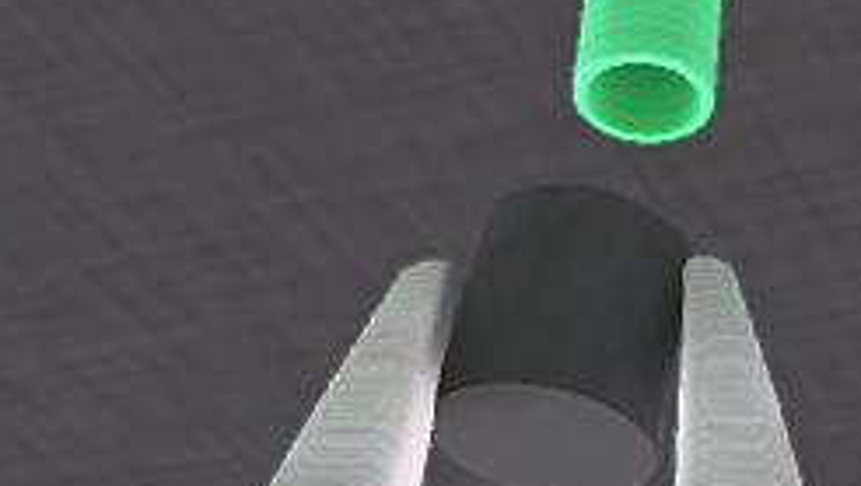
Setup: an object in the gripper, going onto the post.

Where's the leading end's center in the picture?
(586, 246)
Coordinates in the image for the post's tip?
(643, 99)
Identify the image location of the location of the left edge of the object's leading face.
(480, 227)
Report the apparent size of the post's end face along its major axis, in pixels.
140
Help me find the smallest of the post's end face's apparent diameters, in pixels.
88
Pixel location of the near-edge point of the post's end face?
(648, 54)
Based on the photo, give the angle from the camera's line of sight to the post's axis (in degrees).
51
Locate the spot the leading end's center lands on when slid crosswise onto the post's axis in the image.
(631, 221)
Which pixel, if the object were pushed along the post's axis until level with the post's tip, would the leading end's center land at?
(600, 126)
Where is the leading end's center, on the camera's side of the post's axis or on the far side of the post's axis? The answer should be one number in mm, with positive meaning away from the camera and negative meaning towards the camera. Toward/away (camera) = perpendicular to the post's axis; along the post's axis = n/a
3.8
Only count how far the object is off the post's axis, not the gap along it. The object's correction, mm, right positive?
3.0 mm
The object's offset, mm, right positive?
-3.0 mm
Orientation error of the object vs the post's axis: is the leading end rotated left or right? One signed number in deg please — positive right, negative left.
5
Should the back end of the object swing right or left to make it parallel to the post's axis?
Right
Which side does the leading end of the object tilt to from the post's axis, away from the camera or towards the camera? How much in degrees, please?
1° towards
